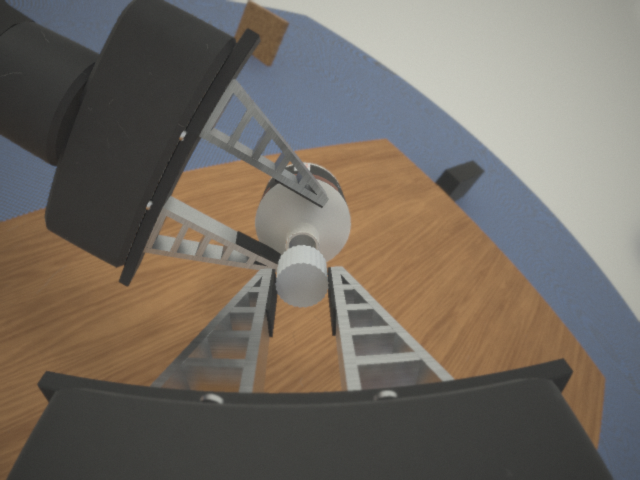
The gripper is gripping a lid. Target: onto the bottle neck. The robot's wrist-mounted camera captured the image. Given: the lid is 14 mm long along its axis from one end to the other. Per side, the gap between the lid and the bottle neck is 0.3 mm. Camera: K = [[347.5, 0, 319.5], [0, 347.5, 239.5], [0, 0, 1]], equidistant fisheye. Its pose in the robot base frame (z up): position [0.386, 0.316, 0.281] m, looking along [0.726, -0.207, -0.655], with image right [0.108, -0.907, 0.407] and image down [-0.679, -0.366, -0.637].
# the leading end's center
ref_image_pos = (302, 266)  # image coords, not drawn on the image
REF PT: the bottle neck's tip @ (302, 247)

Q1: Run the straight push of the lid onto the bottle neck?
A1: Yes. It's lined up and straight, so push it straight on.
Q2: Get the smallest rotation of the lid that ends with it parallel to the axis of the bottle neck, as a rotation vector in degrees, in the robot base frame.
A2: [0, 0, 0]
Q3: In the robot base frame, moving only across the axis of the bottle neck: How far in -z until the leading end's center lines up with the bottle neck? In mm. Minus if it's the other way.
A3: 0.0
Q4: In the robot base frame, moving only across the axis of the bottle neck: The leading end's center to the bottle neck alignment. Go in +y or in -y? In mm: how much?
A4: 0.0 mm
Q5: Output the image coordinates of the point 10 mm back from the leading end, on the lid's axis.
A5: (302, 279)
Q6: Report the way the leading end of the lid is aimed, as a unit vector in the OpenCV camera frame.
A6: [-0.04, -0.42, 0.91]
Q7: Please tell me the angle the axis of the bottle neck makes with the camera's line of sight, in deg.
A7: 26°
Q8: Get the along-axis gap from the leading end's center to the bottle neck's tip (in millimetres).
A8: 17.9 mm
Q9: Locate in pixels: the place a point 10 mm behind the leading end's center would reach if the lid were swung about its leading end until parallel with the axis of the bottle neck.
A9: (302, 279)
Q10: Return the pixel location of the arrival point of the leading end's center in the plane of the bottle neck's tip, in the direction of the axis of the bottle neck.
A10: (302, 247)
